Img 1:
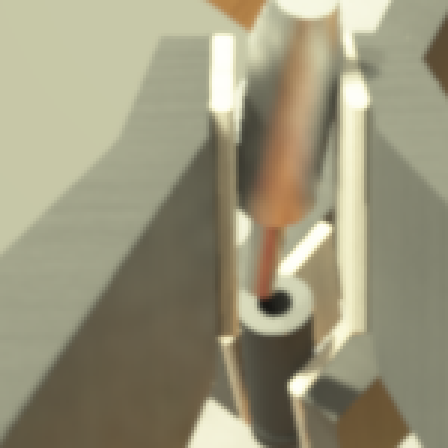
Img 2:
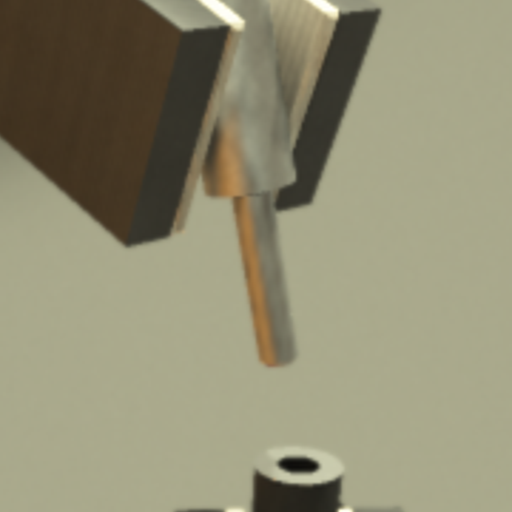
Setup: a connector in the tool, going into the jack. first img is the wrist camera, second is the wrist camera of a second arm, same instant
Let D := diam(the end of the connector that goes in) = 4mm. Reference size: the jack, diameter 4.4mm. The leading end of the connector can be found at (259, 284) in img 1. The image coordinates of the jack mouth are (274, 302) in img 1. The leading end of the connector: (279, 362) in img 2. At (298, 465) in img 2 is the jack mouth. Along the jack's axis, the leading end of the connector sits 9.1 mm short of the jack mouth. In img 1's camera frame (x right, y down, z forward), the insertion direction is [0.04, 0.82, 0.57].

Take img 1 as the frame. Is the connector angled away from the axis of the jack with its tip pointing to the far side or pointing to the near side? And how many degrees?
10 deg to the far side

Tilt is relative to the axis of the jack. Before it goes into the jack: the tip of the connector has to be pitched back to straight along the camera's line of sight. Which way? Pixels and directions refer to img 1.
Toward the lens

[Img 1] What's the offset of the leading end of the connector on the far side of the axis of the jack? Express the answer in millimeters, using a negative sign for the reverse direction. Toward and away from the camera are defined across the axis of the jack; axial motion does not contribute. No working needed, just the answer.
-5

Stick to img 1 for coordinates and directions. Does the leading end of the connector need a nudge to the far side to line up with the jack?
Yes

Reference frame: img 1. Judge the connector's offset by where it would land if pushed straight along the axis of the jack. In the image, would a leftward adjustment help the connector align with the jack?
No

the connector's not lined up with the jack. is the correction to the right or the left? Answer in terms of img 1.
to the right

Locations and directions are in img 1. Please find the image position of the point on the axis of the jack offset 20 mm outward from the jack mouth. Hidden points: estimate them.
(264, 181)

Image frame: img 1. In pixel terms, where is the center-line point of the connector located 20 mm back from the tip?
(276, 178)

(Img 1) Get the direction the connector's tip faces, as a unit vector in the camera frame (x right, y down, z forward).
[-0.11, 0.72, 0.69]

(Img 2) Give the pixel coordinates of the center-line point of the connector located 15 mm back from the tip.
(255, 216)

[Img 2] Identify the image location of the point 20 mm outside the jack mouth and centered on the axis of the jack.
(313, 271)

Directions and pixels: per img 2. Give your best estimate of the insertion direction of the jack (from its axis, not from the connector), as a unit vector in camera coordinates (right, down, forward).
[-0.06, 0.92, 0.38]

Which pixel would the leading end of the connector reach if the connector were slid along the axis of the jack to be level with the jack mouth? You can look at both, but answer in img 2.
(274, 446)

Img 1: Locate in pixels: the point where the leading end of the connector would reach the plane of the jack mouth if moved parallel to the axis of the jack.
(263, 337)
